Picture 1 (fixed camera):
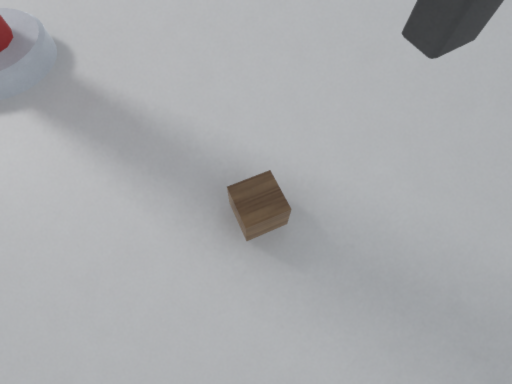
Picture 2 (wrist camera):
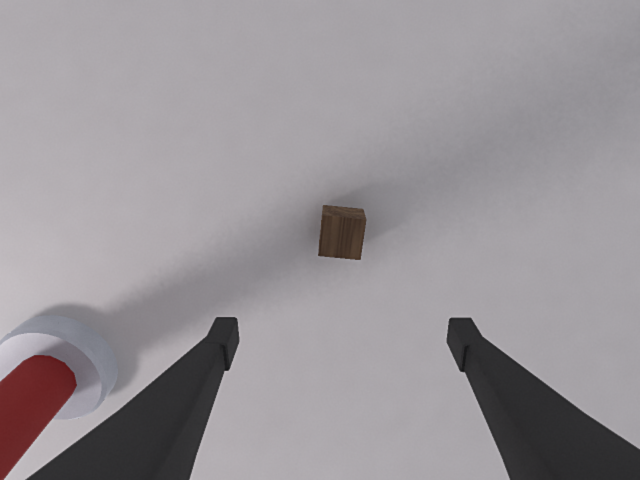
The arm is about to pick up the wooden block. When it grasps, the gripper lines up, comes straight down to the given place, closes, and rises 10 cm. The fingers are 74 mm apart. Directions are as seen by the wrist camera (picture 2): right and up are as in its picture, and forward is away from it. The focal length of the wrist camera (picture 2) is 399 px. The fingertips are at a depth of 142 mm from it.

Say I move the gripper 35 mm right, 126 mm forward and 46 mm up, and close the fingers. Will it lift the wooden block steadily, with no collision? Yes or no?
No

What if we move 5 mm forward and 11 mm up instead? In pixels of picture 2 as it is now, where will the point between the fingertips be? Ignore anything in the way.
(341, 296)

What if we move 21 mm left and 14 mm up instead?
(283, 289)

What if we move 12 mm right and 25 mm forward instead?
(366, 316)
